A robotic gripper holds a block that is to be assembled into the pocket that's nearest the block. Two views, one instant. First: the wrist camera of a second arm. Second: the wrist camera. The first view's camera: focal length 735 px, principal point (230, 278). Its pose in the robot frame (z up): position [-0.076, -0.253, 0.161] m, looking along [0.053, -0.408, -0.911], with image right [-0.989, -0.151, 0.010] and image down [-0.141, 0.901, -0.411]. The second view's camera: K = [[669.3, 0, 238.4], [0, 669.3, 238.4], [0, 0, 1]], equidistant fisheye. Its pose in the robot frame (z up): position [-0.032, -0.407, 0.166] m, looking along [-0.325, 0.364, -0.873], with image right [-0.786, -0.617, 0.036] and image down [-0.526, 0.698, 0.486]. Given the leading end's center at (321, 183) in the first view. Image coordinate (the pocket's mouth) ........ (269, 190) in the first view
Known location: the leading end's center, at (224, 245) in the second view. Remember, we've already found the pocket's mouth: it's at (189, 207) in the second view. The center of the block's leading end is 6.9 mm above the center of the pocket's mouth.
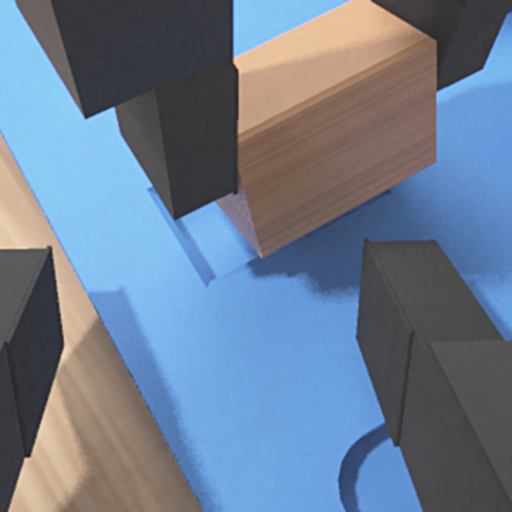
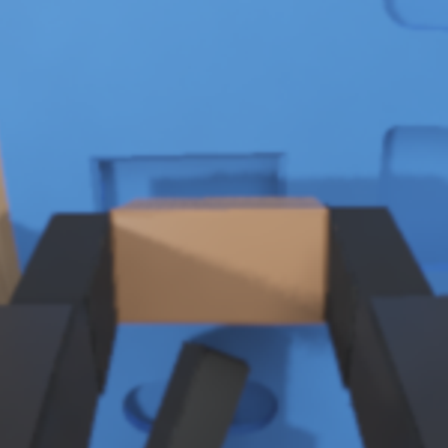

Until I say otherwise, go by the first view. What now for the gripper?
Swing the block's back end 15 degrees right and 14 degrees to the near side, pivoting on its leading end. Shift the block 11.4 mm left. Then slide it straight in.

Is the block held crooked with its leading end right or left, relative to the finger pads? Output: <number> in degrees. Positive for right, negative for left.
3

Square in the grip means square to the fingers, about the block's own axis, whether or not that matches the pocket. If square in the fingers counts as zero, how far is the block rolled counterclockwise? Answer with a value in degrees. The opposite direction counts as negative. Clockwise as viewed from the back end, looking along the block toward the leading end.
0

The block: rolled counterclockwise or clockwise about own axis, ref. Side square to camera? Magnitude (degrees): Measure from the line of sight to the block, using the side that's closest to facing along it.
27 degrees counterclockwise
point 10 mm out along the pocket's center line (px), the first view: (271, 167)
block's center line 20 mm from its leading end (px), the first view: (309, 110)
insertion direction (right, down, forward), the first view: [-0.01, 0.41, 0.91]
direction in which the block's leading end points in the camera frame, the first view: [0.21, 0.64, 0.74]
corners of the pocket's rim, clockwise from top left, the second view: (97, 164), (279, 160), (277, 248), (106, 251)
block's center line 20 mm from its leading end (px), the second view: (221, 258)
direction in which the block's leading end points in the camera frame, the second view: [0.02, -0.14, 0.99]
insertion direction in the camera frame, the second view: [-0.04, -0.49, 0.87]
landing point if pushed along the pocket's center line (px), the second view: (224, 232)
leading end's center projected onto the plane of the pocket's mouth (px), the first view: (317, 198)
